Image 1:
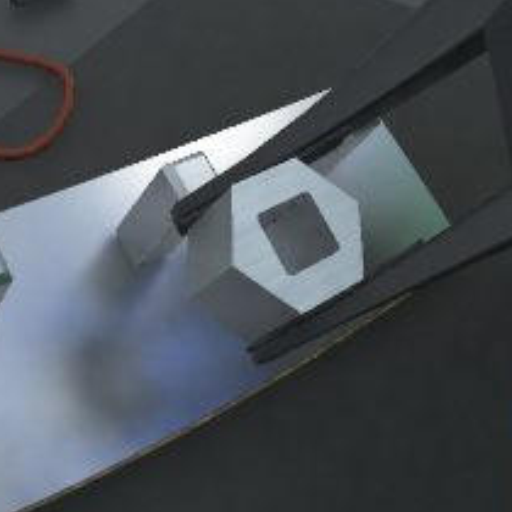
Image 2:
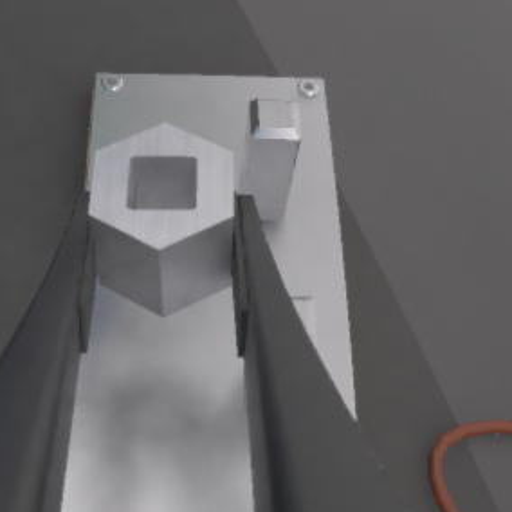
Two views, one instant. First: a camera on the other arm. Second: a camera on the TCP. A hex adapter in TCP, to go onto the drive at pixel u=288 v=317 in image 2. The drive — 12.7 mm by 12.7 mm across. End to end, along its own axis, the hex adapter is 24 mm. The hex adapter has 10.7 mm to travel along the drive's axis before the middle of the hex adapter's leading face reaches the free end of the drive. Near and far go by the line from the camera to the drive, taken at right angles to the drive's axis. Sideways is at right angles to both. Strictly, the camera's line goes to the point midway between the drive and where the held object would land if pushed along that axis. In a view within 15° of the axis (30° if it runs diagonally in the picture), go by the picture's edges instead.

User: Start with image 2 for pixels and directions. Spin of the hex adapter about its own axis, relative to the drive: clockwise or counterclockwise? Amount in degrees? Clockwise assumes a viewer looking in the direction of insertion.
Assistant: Clockwise, 1.0°
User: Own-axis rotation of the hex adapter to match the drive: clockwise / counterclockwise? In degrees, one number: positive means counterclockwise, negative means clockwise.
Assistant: 1.0
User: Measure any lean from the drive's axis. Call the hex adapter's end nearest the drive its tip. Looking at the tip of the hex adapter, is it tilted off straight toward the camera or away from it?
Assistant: Toward
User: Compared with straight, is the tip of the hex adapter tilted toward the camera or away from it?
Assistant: The tip is tilted 3.4° toward the camera.
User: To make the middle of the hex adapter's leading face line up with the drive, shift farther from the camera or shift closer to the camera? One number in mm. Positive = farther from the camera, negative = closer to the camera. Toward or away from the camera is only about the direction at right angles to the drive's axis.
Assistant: -5
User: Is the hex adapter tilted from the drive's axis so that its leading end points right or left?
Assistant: Right
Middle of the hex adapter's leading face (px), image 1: (247, 271)
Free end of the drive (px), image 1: (198, 175)
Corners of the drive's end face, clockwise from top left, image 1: (169, 164), (204, 150), (226, 187), (191, 202)
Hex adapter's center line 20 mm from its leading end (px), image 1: (289, 240)
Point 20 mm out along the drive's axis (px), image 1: (232, 133)
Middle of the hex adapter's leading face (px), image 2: (166, 255)
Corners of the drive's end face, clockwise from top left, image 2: (263, 296), (311, 296), (313, 339), (265, 339)
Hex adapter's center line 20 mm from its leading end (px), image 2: (163, 196)
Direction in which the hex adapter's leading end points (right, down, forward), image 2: [0.06, 0.63, 0.78]
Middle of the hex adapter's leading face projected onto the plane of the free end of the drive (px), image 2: (165, 280)
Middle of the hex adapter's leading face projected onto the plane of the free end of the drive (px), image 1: (226, 288)
